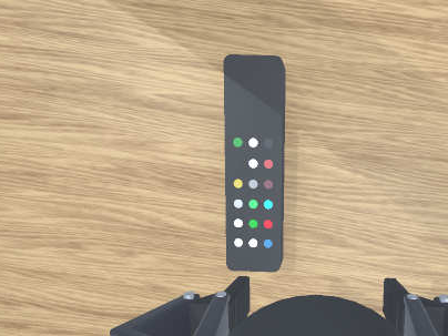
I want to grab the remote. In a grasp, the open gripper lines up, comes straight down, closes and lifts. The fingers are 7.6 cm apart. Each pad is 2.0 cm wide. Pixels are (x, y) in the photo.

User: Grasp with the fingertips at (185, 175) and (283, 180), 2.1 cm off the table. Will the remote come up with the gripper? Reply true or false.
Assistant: false
